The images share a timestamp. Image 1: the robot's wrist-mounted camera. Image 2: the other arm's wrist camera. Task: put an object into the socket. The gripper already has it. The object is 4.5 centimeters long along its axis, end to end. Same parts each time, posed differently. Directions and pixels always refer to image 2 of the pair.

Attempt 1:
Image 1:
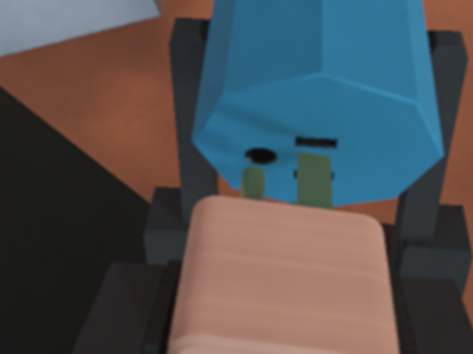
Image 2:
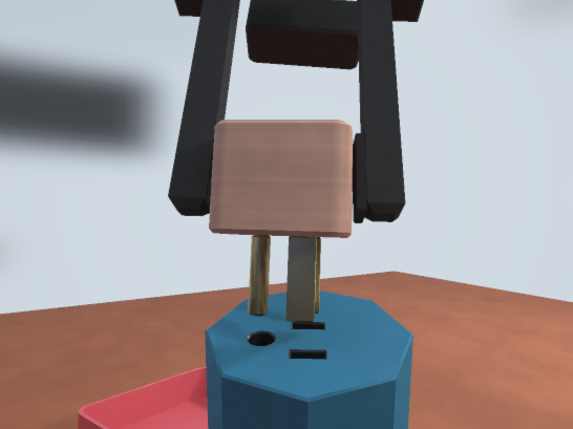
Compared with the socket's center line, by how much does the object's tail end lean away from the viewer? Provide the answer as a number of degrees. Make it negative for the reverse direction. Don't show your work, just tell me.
18.3

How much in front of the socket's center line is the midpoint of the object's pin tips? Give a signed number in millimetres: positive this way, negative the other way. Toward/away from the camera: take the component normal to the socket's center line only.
-2

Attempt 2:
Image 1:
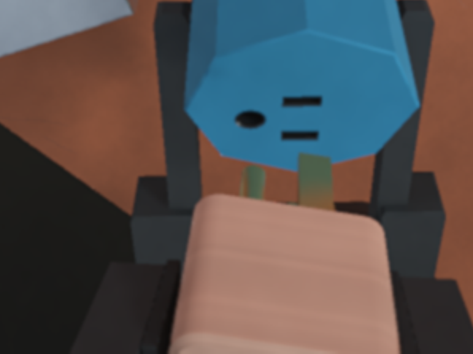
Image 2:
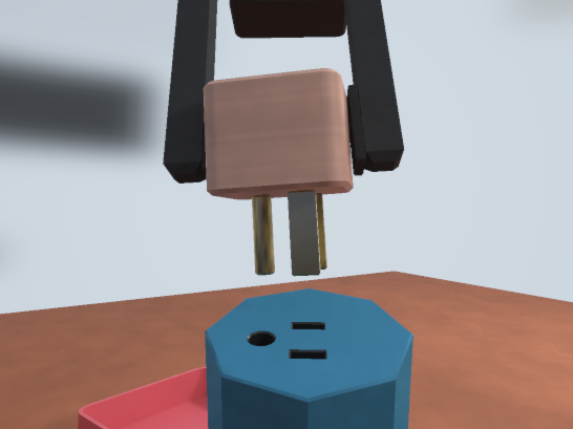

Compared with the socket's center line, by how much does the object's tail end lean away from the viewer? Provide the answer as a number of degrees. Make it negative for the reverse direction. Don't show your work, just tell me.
16.9

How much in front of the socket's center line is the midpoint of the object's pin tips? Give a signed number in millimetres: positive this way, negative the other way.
-3

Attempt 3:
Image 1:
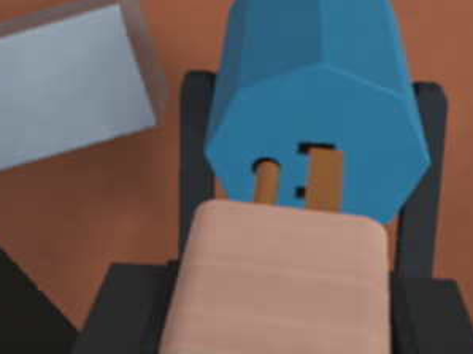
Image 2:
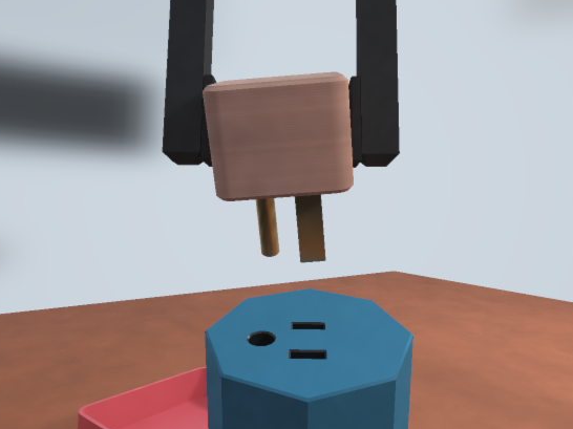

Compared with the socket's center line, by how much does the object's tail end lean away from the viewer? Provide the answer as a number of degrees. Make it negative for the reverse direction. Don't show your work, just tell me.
-3.8

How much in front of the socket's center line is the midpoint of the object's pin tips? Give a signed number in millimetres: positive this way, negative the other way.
-15

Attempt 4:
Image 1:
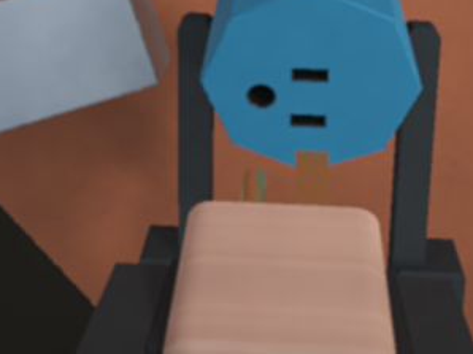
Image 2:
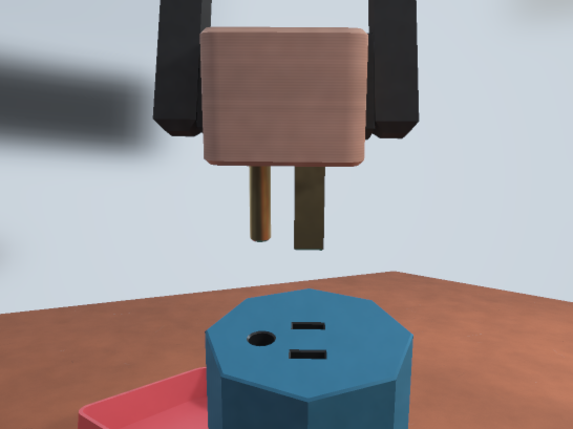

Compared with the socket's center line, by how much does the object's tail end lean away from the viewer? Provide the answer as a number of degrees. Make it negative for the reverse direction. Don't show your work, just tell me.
0.0

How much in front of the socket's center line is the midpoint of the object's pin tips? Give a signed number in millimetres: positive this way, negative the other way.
0

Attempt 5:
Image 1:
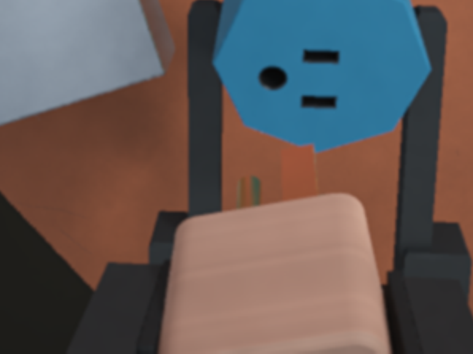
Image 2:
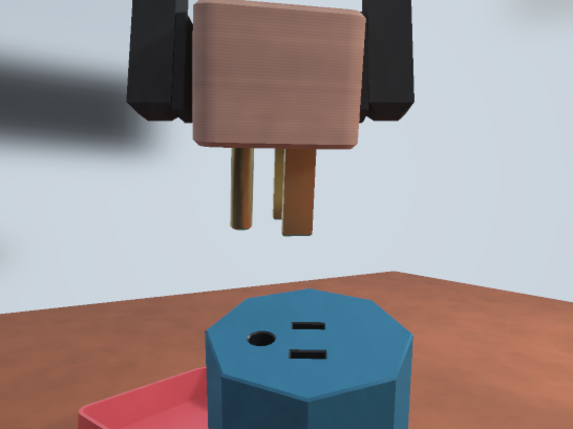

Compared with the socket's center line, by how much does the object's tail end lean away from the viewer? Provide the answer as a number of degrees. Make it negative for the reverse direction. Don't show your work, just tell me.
0.3

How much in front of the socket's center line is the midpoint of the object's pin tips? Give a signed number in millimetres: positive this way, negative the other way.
2

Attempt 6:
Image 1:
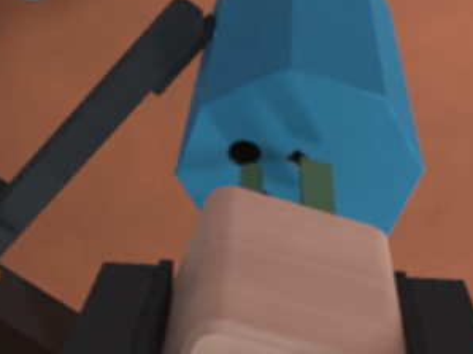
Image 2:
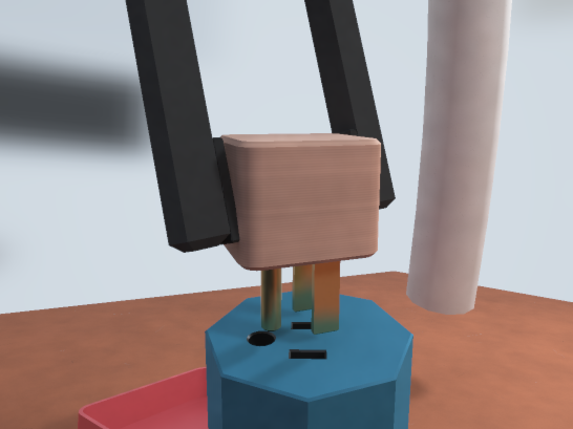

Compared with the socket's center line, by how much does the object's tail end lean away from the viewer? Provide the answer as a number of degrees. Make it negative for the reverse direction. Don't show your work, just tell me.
2.2

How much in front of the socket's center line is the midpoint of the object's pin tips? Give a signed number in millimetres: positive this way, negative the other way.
-2
